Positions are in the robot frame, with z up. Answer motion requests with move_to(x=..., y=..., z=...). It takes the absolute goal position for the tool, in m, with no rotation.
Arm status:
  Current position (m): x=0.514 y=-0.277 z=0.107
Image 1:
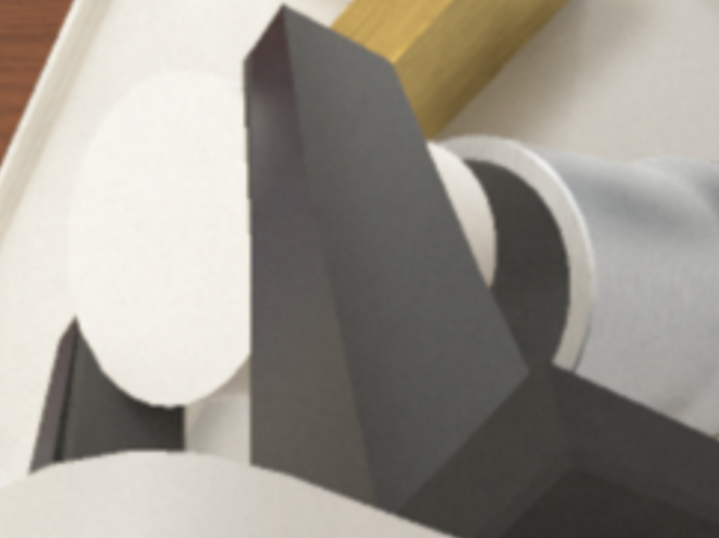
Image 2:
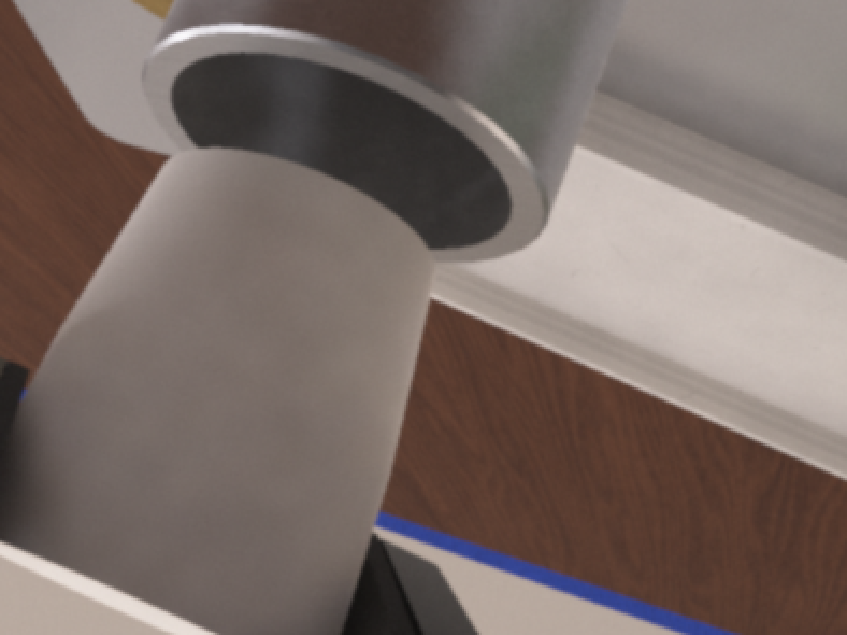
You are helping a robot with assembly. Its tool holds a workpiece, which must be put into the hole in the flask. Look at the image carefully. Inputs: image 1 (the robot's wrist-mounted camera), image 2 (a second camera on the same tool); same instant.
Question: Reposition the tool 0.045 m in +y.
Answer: move_to(x=0.514, y=-0.232, z=0.107)
